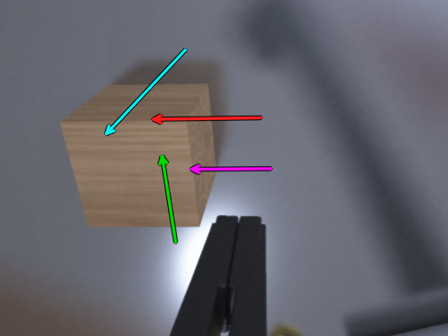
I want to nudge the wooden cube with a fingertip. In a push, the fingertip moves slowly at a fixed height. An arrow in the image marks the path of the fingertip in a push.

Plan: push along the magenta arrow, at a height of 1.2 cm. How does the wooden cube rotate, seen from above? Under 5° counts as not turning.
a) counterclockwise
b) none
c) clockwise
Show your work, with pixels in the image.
The push goes from (270, 168) to (191, 169).
In the image, it goes mostly left.
The center of mass is at (151, 151). Projected to the push's height, it's at (158, 140).
The push's line passes below the center of mass.
Pushing left, below the center of mass, turns it clockwise.
Answer: c
